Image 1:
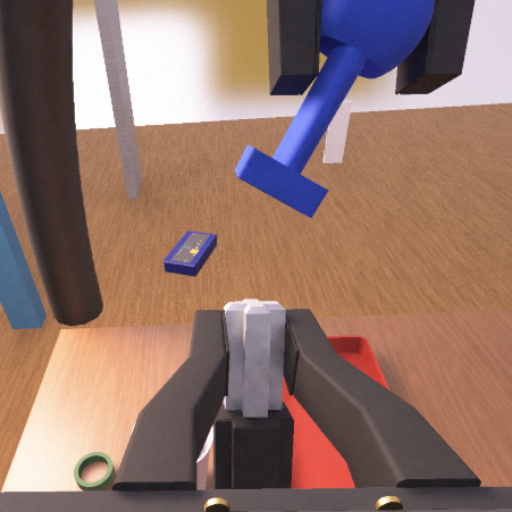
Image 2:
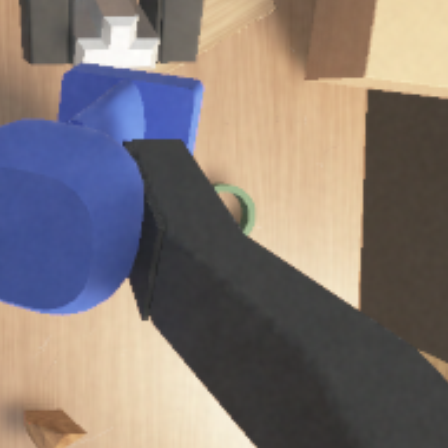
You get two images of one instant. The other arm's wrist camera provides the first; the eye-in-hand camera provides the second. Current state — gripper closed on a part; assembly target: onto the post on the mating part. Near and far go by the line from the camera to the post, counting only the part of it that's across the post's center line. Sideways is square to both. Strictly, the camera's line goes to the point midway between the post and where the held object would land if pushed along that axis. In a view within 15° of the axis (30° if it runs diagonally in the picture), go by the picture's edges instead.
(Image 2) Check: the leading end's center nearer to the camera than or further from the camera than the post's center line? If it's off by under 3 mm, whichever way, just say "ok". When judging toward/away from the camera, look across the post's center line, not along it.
ok
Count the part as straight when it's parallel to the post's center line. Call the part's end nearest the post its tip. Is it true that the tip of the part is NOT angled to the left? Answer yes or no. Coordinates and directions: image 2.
yes
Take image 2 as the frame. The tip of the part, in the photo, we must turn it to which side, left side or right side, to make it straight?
left
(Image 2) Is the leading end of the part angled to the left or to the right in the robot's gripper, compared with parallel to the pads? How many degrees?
27° right
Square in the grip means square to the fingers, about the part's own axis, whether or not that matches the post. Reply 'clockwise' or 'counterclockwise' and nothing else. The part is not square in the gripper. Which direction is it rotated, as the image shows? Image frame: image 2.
clockwise
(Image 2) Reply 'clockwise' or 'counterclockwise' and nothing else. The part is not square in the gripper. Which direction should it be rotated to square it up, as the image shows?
counterclockwise
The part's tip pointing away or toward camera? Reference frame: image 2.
away
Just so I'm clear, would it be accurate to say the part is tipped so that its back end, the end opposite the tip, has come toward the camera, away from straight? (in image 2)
Yes
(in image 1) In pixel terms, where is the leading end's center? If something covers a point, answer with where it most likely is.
(270, 193)
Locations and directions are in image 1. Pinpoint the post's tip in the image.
(254, 302)
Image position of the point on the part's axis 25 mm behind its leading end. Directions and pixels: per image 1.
(312, 118)
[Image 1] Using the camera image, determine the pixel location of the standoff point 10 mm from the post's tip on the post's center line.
(255, 274)
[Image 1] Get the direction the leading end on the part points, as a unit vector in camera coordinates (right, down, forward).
[-0.46, 0.80, 0.39]
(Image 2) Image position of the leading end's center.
(130, 131)
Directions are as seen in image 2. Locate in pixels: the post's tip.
(117, 58)
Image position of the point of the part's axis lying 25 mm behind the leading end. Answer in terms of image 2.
(97, 164)
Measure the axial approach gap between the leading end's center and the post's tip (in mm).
36.8
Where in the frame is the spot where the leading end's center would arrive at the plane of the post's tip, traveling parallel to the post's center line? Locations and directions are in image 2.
(99, 57)
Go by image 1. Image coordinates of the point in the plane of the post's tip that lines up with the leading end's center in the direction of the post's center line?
(267, 302)
